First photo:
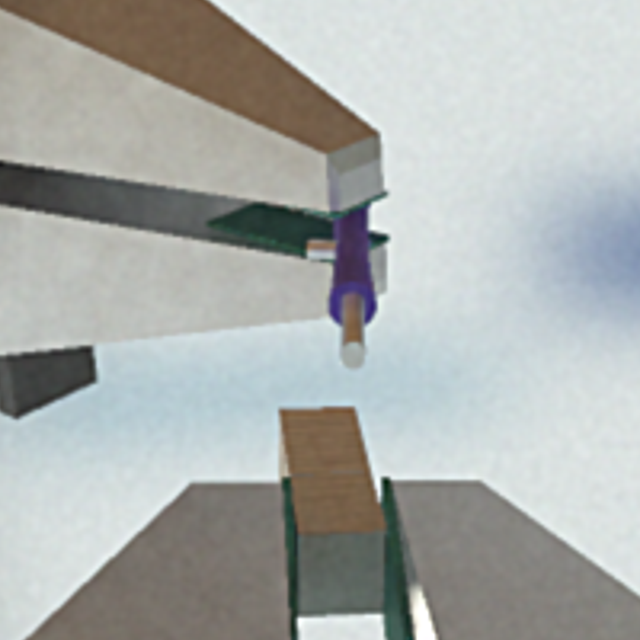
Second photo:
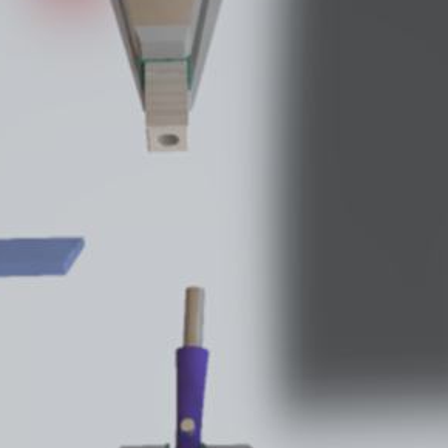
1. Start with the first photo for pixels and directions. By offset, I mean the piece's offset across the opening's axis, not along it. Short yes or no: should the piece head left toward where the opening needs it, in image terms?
Yes
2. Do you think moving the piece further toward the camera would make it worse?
No
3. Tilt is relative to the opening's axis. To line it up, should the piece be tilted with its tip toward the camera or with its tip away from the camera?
Tilt it 3° with its tip toward the camera.
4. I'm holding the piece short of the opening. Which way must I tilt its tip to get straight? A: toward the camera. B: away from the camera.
A
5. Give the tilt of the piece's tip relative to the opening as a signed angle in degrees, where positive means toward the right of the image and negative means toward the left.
-7°
